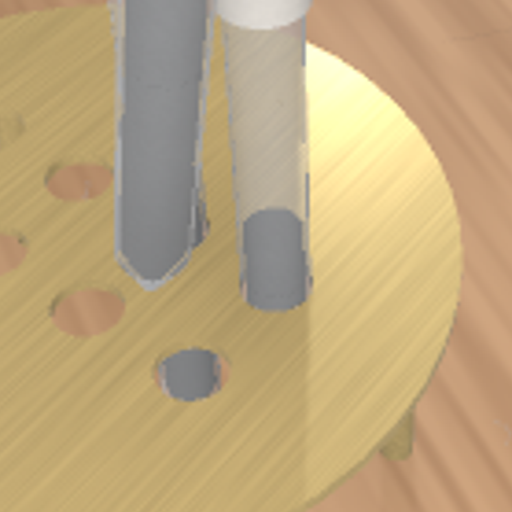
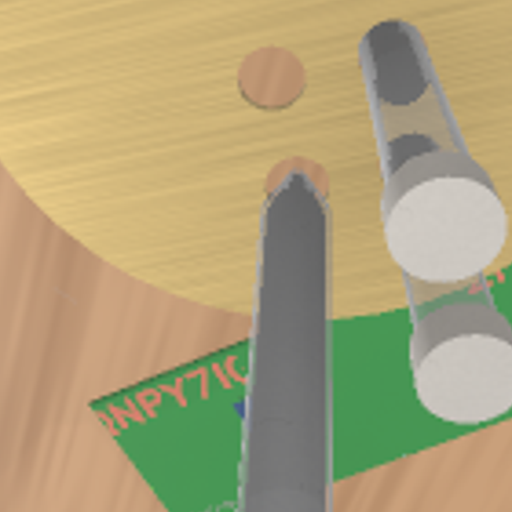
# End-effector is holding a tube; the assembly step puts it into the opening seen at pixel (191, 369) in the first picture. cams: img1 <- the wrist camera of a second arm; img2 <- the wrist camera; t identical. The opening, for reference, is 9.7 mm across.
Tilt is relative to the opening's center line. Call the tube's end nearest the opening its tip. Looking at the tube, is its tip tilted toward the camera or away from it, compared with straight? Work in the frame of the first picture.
away
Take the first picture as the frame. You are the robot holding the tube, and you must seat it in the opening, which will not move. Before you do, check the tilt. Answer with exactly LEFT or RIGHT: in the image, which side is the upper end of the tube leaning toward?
RIGHT
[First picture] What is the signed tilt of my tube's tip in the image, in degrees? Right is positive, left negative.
-6°
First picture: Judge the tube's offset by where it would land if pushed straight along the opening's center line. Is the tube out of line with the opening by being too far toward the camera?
No
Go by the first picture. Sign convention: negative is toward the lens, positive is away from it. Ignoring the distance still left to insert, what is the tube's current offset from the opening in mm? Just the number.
5.6
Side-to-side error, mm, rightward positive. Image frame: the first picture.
-3.6 mm
